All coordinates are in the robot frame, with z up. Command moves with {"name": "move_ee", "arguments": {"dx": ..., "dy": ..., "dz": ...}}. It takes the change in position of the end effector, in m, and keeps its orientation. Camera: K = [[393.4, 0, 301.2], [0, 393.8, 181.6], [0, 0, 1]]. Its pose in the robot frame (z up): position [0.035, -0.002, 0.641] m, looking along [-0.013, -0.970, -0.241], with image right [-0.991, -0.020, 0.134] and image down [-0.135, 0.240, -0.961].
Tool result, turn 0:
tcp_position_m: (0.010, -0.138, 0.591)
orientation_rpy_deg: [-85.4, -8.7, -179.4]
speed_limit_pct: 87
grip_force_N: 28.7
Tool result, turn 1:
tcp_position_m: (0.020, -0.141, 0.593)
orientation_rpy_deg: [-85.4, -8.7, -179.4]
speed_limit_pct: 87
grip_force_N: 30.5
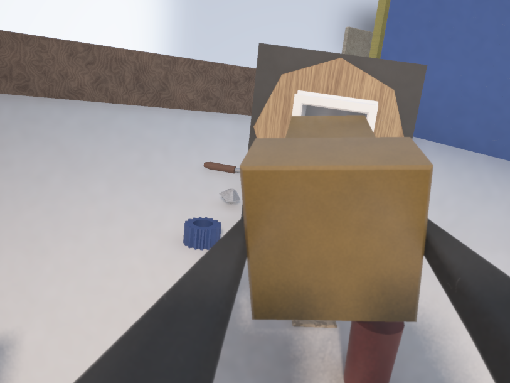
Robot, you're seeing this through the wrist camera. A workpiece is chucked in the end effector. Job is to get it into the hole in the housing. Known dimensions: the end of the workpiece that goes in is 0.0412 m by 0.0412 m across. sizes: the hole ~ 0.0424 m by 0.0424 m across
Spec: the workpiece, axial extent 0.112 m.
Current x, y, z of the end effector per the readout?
(0.020, -0.141, 0.593)

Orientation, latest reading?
[-85.4, -8.7, -179.4]

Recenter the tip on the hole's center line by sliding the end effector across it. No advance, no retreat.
{"name": "move_ee", "arguments": {"dx": 0.001, "dy": 0.000, "dz": 0.001}}

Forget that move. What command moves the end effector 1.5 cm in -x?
{"name": "move_ee", "arguments": {"dx": -0.015, "dy": 0.000, "dz": 0.000}}
